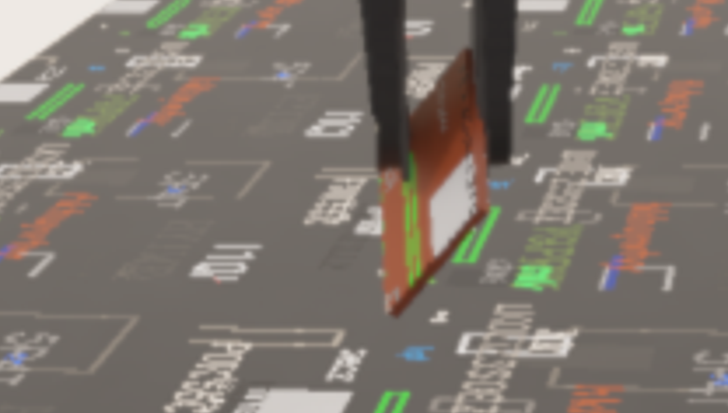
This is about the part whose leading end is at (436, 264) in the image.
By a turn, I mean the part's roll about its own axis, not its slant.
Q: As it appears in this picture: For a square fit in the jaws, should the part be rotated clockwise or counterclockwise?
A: Counterclockwise
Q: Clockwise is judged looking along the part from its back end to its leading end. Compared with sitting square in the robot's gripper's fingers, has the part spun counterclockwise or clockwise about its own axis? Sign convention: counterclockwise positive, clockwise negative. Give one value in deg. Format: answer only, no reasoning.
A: 32
